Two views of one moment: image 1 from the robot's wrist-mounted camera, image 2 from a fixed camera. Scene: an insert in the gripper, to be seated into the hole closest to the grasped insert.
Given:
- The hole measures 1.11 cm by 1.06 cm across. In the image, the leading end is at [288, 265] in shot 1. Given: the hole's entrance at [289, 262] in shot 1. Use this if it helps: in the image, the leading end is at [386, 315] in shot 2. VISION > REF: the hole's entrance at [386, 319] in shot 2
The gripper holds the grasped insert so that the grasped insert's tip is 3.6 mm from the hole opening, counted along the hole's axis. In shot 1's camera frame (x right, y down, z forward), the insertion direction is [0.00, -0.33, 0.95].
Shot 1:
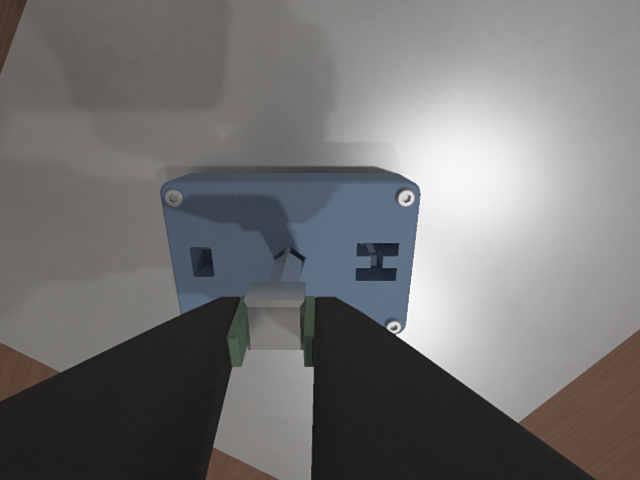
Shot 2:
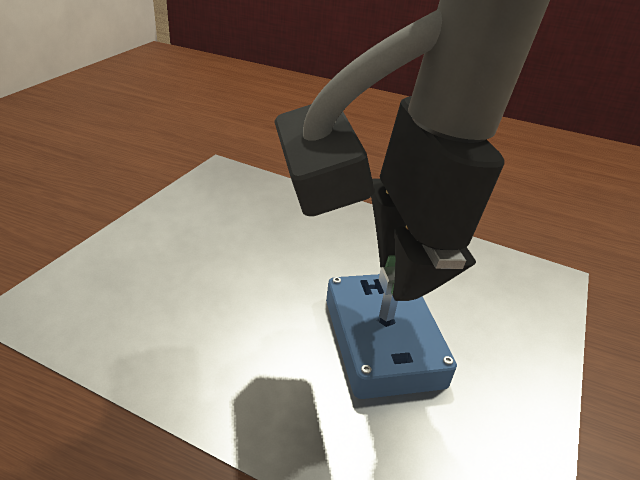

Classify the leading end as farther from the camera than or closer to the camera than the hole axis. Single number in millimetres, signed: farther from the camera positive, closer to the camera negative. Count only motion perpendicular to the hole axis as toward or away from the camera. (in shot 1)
-0.6
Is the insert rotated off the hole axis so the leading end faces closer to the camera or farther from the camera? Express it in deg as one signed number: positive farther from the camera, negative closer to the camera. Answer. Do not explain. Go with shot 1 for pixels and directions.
0.2
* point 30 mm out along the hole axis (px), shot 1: [279, 310]
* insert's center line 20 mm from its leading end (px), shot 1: [282, 295]
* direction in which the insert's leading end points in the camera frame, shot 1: [0.00, -0.32, 0.95]
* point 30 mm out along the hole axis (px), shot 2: [394, 284]
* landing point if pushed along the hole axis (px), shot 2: [385, 319]
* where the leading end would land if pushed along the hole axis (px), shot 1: [289, 260]
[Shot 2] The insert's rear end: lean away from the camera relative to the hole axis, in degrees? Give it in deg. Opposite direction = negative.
0.0
